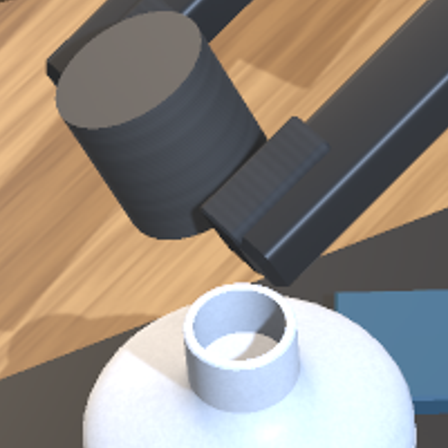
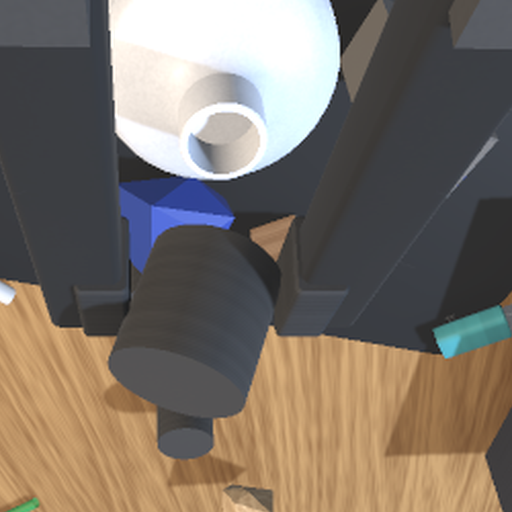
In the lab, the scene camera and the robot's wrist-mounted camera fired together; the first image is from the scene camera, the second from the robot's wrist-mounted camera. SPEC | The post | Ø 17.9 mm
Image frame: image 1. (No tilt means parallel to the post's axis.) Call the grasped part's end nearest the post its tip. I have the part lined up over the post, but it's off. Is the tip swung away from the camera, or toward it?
Toward the camera.
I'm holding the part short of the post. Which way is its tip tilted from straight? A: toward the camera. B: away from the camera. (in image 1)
A
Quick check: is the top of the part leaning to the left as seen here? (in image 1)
Yes.
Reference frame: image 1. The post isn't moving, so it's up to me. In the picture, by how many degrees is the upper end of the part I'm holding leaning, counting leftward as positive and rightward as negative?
22°
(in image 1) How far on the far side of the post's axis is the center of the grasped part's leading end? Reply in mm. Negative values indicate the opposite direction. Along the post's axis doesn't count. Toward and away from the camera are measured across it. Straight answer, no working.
1.0
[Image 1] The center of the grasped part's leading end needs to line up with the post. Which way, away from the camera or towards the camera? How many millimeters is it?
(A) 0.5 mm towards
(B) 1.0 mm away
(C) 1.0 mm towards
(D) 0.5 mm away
C
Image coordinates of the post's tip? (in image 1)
(239, 324)
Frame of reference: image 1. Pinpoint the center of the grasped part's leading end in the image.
(201, 182)
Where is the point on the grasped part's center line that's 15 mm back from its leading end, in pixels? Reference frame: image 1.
(156, 113)
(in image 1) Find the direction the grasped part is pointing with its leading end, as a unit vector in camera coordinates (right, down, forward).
[0.42, 0.65, 0.63]
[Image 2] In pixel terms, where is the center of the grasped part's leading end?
(217, 266)
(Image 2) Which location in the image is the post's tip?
(223, 144)
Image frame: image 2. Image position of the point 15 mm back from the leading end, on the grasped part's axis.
(191, 337)
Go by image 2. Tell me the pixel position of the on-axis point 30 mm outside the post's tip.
(234, 246)
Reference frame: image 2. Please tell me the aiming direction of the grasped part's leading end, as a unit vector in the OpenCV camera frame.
[0.32, -0.88, 0.36]
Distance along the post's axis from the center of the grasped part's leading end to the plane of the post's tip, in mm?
32.4 mm
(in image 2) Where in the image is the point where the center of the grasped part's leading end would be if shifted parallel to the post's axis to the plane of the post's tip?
(207, 155)
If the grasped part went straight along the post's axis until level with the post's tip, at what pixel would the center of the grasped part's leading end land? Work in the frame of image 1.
(214, 322)
